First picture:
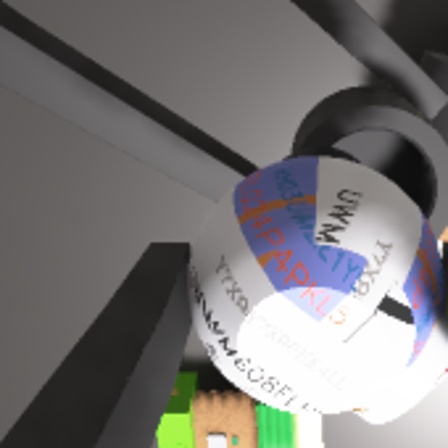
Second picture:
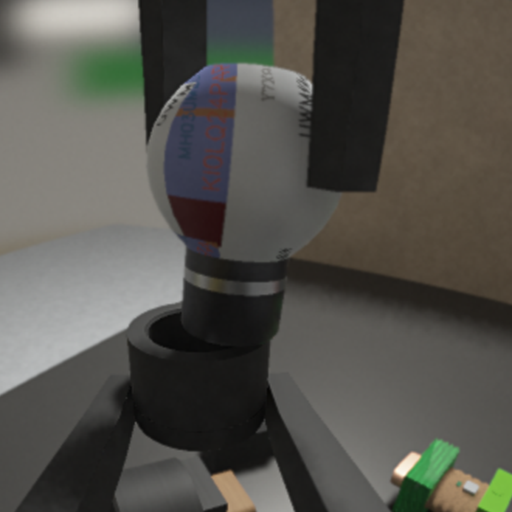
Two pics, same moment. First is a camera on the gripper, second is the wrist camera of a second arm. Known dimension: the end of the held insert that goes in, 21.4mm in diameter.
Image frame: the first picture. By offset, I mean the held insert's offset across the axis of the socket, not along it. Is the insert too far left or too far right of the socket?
left
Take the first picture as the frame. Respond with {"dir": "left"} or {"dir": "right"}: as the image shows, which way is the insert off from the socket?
{"dir": "left"}
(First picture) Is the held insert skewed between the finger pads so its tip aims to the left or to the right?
Right
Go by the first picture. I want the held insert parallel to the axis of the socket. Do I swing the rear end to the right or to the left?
Right
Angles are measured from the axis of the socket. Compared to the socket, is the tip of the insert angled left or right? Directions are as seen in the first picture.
Right.
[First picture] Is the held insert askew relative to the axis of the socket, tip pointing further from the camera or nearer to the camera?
Nearer
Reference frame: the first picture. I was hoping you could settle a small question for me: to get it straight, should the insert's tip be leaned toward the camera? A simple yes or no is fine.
No
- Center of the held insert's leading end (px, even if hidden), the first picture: (320, 196)
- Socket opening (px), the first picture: (373, 190)
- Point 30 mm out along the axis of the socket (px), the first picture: (386, 245)
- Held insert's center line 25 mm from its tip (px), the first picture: (317, 254)
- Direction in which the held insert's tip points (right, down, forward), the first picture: [0.05, -0.40, 0.91]
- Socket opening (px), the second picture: (198, 327)
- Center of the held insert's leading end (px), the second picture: (229, 326)
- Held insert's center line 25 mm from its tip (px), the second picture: (241, 212)
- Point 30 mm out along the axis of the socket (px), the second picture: (197, 200)
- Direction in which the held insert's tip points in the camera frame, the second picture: [-0.08, 0.89, 0.44]
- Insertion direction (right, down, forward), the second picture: [0.00, 0.88, 0.47]
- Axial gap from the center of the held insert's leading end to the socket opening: 3.8 mm
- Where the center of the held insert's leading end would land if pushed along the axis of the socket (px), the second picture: (229, 342)
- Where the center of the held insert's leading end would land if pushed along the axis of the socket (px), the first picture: (320, 190)
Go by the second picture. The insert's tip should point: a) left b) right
b
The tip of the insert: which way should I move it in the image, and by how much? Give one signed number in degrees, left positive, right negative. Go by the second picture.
-5°
